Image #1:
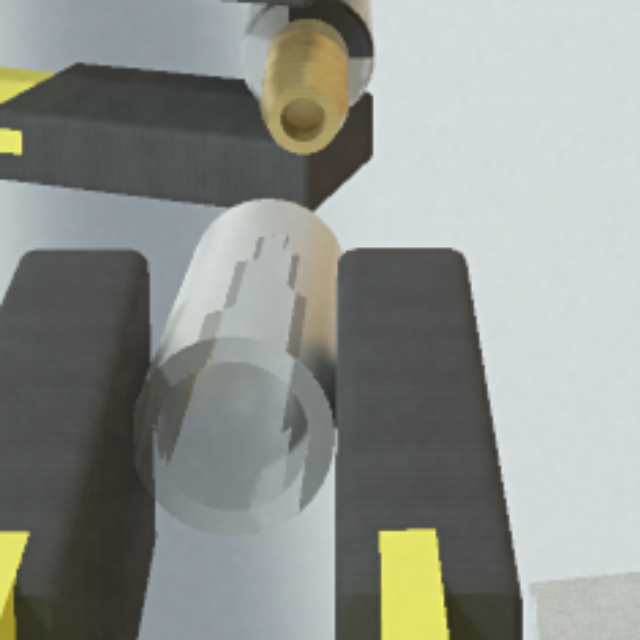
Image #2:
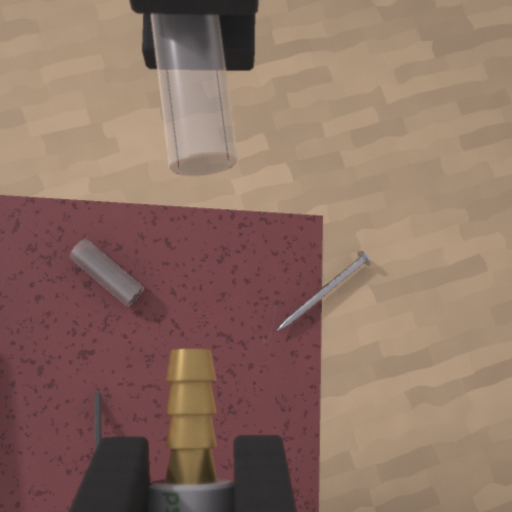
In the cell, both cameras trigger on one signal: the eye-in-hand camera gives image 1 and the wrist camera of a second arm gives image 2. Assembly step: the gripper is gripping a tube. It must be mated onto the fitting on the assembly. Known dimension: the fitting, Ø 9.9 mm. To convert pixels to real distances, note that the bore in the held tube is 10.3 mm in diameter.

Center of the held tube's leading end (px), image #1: (269,274)
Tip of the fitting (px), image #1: (303,119)
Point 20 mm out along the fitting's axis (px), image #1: (298,180)
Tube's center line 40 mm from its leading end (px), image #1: (233,434)
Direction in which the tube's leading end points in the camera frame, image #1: [0.02, -0.07, 1.00]
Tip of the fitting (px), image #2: (190,350)
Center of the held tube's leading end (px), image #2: (203,165)
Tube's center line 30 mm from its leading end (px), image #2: (186,25)
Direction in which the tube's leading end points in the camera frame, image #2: [0.13, 0.98, -0.13]
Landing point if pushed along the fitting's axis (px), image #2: (204,349)
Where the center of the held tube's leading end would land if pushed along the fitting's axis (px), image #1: (282,145)

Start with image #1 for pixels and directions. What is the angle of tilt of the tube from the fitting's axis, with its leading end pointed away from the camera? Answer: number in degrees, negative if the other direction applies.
6

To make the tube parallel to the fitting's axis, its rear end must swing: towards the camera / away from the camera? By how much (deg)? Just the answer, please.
Away, 6°

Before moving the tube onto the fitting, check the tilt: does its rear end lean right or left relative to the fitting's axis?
Left

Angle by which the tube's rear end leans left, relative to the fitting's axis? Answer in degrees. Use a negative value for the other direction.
2

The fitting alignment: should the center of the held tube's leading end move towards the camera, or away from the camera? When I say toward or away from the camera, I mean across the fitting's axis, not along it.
Towards

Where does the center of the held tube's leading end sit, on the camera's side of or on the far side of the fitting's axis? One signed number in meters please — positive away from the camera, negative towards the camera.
0.0031

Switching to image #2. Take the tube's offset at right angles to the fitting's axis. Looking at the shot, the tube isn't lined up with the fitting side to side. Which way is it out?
Right

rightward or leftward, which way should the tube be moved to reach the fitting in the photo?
leftward
